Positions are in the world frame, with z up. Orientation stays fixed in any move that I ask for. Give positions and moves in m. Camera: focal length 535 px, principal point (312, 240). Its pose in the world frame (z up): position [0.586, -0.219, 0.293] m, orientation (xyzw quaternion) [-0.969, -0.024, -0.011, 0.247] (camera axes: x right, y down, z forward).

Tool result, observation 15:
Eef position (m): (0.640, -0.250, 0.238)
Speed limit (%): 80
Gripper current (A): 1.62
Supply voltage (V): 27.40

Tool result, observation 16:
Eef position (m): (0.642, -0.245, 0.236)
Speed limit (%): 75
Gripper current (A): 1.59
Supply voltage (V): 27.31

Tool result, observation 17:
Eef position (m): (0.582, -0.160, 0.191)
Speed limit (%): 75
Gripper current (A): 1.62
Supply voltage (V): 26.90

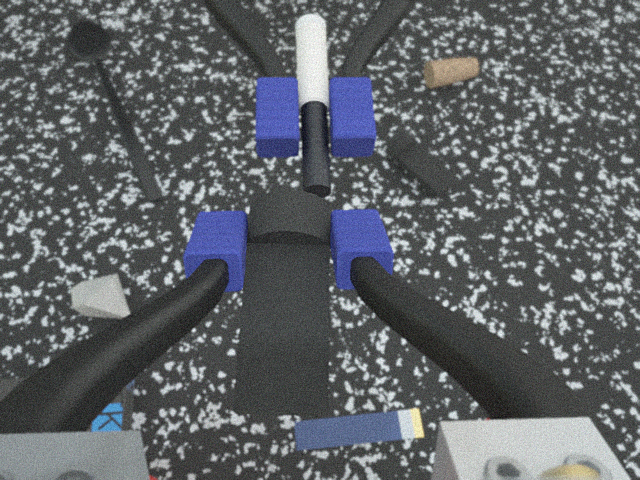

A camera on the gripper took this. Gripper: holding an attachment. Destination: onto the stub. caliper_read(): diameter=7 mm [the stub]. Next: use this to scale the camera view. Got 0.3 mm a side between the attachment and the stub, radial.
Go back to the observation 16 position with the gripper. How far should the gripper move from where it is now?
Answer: (0.060, -0.085, 0.045)

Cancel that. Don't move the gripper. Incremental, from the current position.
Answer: (0.000, 0.000, 0.000)

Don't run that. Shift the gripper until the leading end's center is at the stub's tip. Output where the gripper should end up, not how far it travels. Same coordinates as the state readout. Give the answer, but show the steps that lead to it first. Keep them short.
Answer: Now at (0.582, -0.160, 0.191)
Move by (0.006, 0.011, -0.009)
x: 0.582 + 0.006 = 0.588
y: -0.160 + 0.011 = -0.149
z: 0.191 - 0.009 = 0.182
Answer: (0.588, -0.149, 0.182)
